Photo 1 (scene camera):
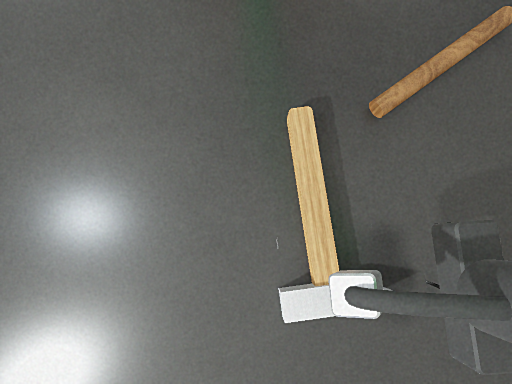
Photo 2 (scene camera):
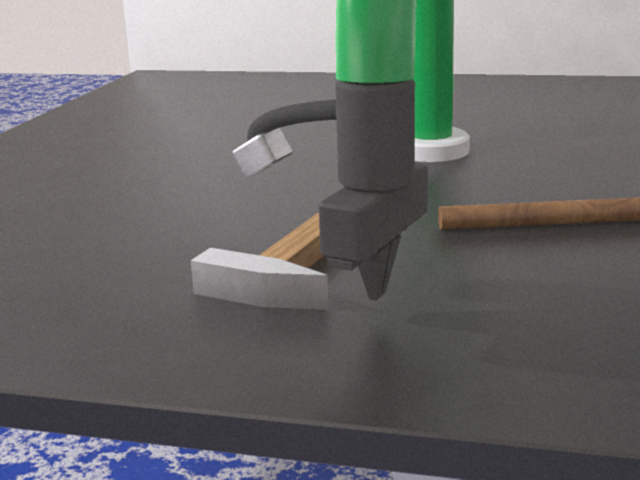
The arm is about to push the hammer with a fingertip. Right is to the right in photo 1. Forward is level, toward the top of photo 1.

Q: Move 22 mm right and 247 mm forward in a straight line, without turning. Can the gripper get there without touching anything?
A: No.
